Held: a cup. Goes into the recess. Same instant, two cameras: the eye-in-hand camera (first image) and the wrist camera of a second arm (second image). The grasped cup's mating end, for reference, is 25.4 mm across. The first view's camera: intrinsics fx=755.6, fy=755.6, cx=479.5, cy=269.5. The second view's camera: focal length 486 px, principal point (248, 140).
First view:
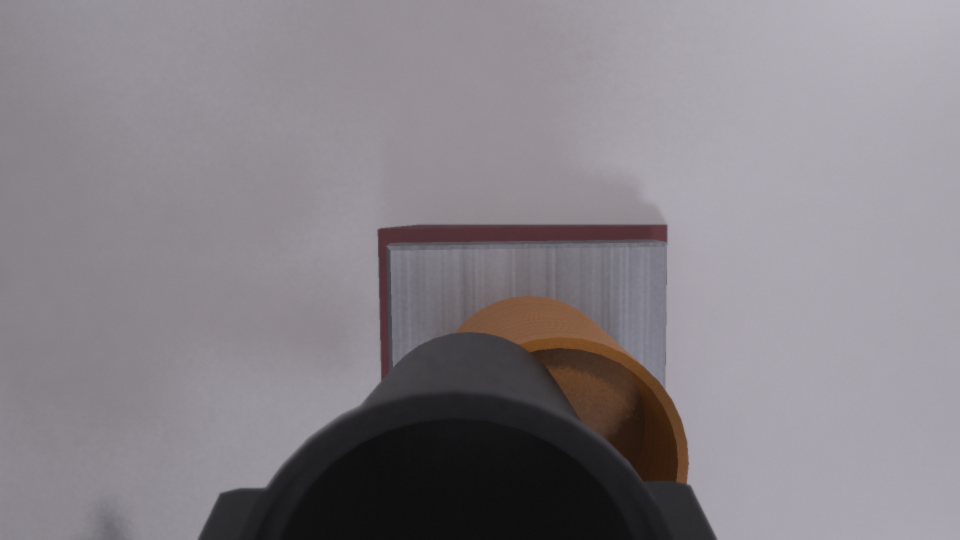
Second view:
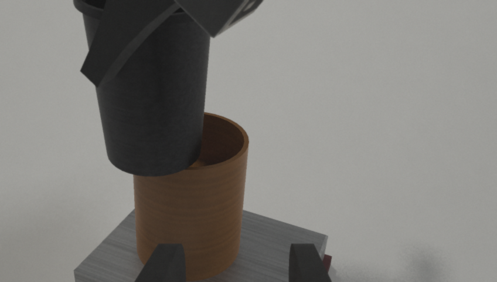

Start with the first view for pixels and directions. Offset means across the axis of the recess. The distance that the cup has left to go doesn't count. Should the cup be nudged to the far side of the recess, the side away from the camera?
Yes
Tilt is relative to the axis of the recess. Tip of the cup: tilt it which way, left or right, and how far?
2° to the left
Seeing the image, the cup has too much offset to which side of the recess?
The left
